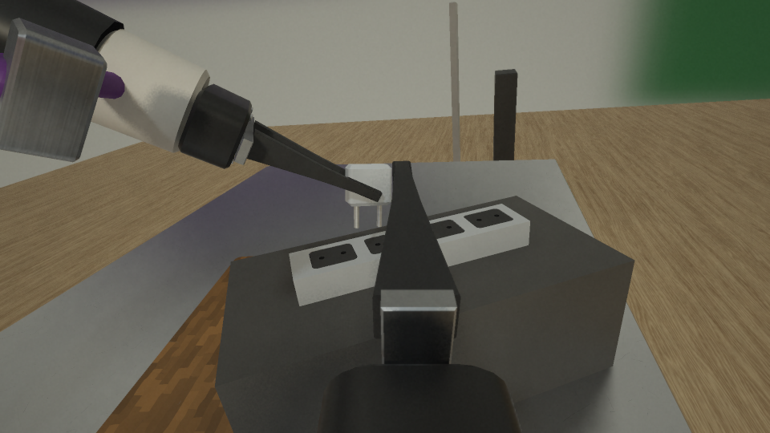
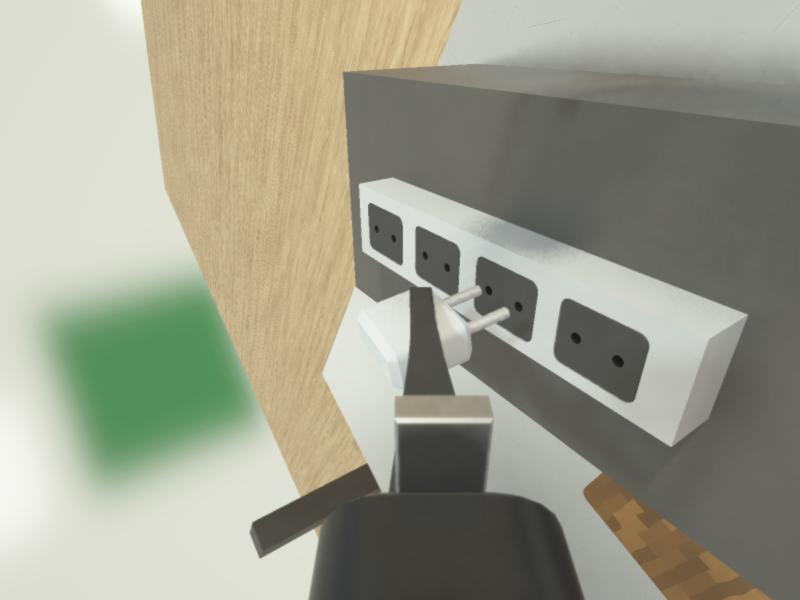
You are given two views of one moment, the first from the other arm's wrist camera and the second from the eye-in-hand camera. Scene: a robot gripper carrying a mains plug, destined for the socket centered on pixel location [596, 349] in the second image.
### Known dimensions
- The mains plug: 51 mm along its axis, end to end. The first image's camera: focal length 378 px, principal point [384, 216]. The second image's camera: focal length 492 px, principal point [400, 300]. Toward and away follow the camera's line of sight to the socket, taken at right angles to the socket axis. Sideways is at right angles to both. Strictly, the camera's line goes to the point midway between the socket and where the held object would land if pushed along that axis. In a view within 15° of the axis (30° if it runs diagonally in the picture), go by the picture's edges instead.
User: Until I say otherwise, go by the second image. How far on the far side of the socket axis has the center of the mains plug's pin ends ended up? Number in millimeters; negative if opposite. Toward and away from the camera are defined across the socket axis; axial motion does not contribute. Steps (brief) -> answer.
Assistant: The second image: tip at [492, 300], socket at [596, 349]
The first image: tip at [368, 227], socket at [332, 255]
Let g be the gap along the axis, d the offset away from the second image's camera, and s the offset downward in the second image
s ≈ -33.1 mm
In the second image it looks 23.0 mm out along the axis: 0.68 g + 0.73 d + 0.09 s = 23.0
In the first image it looks 32.0 mm across the axis (right is positive): 0.65 d - 0.76 s = 32.0
Solving: g = 26.9 mm, d = 10.5 mm
So: 10.5
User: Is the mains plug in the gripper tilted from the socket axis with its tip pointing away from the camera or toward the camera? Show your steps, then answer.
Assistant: If it were straight, the mains plug would be seen about 51° from end-on
It's seen about 65° from end-on
Its rear end leans 65 - 51 = 14° away from the camera, so its tip points toward the camera
So: toward
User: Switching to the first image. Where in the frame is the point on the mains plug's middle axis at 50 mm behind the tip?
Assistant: [368, 165]
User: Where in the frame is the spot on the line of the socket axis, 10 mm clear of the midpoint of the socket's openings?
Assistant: [330, 245]
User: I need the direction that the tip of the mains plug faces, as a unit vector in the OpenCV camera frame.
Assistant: [-0.01, 0.98, 0.21]
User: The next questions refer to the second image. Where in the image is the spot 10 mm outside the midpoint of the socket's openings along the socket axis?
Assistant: [579, 358]
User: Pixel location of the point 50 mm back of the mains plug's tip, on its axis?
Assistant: [375, 349]
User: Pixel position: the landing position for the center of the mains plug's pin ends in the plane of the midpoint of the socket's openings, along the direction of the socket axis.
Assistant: [540, 282]
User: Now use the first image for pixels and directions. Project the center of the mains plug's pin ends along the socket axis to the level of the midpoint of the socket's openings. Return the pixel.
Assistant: [371, 255]
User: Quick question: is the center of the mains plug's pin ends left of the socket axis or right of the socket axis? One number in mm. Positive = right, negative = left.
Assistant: 32.7
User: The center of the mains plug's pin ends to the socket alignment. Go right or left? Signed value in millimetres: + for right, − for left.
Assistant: -32.7
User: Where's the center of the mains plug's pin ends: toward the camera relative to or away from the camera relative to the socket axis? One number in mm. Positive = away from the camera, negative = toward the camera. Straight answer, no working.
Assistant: -11.7
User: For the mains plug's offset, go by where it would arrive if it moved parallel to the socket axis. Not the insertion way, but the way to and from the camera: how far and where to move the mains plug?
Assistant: 11.7 mm farther from the camera
